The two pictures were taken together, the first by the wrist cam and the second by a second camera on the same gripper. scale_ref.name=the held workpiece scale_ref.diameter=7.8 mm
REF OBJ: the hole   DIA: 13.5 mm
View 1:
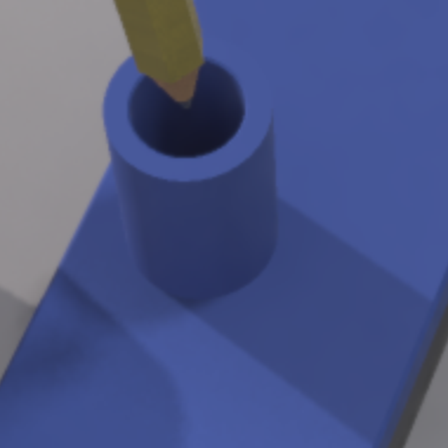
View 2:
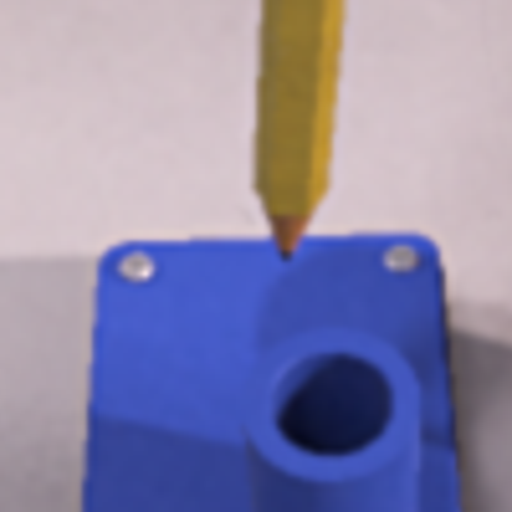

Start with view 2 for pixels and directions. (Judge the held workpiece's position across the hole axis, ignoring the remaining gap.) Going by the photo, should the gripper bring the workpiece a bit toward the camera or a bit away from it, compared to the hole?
A bit toward the camera, 8.2 mm.
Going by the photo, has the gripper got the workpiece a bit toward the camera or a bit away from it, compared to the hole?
A bit away from the camera, 8.2 mm.
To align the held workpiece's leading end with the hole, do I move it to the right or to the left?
Right
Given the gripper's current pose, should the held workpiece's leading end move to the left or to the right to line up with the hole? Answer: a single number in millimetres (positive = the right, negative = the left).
4.3
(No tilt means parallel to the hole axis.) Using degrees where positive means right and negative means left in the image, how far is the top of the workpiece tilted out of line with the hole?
5°
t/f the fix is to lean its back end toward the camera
true
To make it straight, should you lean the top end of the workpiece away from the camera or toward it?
toward
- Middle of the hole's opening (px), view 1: (187, 106)
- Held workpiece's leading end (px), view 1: (186, 105)
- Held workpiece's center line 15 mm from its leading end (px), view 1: (163, 32)
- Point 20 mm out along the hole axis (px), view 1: (176, 12)
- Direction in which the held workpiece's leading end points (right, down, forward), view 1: [0.22, 0.44, 0.87]
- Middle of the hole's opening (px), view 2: (331, 402)
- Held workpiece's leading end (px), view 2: (285, 259)
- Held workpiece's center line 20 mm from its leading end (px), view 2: (294, 132)
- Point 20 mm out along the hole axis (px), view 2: (328, 298)
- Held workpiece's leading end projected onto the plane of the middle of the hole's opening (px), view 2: (290, 342)
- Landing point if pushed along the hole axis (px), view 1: (194, 176)
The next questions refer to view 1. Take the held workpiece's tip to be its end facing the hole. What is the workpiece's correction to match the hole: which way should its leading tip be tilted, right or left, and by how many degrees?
Left, 5 degrees
